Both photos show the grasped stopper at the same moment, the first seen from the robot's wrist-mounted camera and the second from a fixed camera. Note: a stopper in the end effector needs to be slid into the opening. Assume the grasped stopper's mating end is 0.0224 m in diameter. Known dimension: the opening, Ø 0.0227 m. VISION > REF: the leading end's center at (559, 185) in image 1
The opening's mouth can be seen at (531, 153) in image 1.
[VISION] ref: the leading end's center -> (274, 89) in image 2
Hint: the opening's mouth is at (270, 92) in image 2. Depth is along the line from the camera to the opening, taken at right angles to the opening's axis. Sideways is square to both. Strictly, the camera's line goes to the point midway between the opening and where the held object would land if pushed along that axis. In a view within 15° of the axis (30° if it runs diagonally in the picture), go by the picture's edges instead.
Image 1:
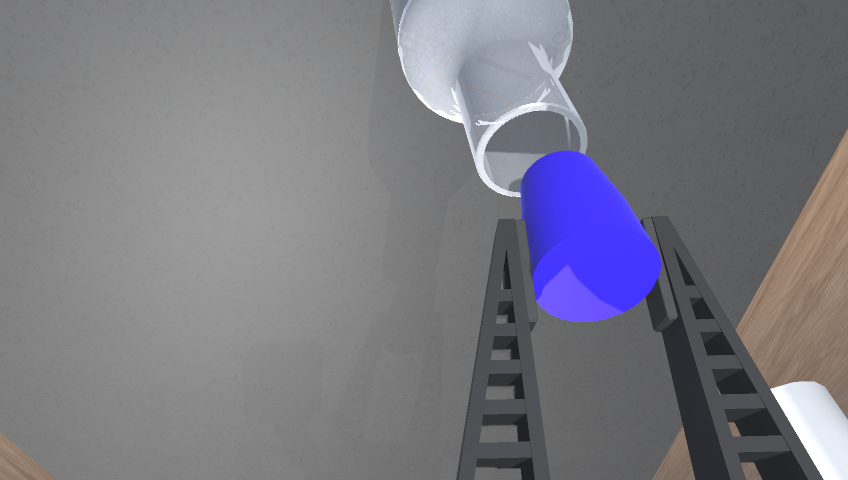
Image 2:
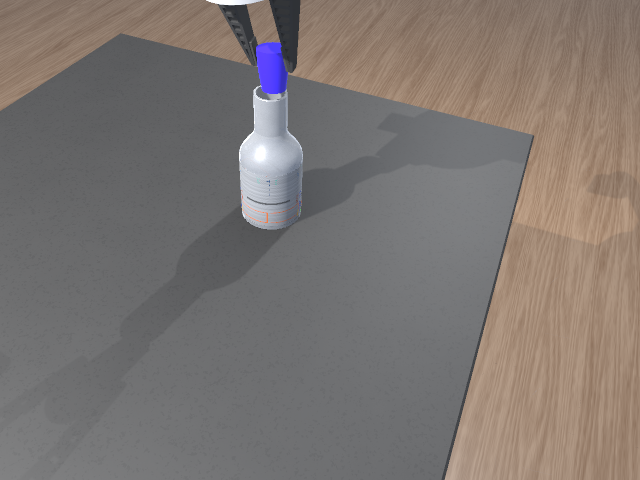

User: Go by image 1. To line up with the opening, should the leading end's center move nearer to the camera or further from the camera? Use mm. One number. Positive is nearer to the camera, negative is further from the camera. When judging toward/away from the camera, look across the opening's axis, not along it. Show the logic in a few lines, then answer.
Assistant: Image 1: leading end at (559, 185), opening at (531, 153)
Image 2: leading end at (274, 89), opening at (270, 92)
Let g be the gap along the axis, d the offset away from image 1's camera, and s the offset to the right in image 1
s ≈ 2.9 mm
In image 1 it looks 9.2 mm out along the axis: 0.63 g + 0.78 d - 0.01 s = 9.2
In image 2 it looks 2.3 mm out along the axis: 0.87 g - 0.5 d - 0.02 s = 2.3
Solving: g = 6.5 mm, d = 6.6 mm
=> 6.6

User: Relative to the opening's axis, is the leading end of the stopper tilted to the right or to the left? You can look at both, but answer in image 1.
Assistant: Right

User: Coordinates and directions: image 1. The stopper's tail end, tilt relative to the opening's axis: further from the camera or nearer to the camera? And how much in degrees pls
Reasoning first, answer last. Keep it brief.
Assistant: Leading end at (559, 185)
30 mm back along its center line: (593, 273)
If it were straight, that would be at (604, 282)
The difference has a component of 11.2 px nearer to the camera
At about 3.26 px/mm, that's 11.2 / 3.26 = 3.4 mm
Its tail end leans asin(3.4 / 30) = 7° that way, so its leading end points further from the camera
=> 7° nearer

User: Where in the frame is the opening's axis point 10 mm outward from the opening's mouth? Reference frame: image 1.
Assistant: (543, 180)

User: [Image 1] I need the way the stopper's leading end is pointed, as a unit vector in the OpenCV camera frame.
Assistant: [-0.02, -0.63, 0.78]

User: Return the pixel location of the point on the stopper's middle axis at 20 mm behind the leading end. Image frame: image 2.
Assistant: (273, 63)

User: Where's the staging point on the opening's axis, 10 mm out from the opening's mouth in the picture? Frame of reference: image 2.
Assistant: (270, 80)

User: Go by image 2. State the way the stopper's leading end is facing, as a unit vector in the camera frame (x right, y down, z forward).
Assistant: [-0.01, 0.80, 0.60]

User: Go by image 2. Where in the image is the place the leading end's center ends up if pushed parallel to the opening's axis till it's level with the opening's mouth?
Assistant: (274, 96)

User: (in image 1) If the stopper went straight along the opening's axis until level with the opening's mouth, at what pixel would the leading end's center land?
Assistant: (552, 168)

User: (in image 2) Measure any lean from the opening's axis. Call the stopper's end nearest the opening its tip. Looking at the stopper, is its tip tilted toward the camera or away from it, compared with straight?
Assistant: toward

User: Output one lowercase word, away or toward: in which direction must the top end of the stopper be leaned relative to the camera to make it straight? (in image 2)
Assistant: toward

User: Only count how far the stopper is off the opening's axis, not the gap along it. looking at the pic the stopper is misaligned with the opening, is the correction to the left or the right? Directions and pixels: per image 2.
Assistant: to the left

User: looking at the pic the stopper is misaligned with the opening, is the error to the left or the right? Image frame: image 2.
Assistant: to the right
